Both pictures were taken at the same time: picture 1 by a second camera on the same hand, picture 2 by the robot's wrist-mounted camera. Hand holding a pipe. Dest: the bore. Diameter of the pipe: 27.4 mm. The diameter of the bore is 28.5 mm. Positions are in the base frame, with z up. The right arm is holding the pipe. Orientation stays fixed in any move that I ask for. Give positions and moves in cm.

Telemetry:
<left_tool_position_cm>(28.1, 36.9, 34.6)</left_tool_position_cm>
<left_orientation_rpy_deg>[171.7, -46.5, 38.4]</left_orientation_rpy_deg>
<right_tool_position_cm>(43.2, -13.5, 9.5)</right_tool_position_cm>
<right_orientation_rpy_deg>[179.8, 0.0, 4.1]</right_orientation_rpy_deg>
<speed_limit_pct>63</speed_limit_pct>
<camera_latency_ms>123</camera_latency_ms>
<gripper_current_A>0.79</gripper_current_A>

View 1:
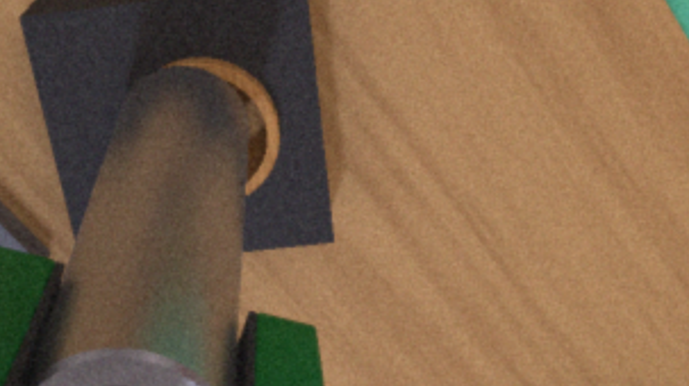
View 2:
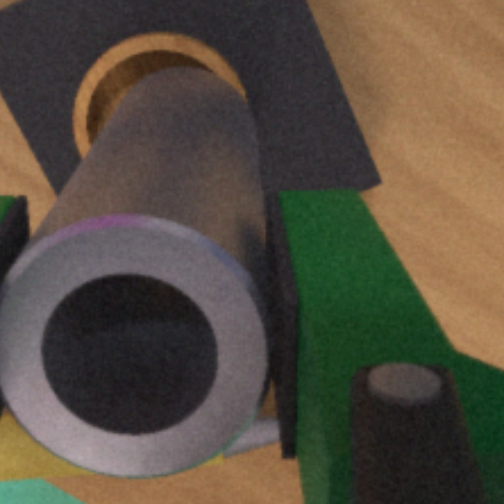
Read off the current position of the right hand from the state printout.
(43.2, -13.5, 9.5)
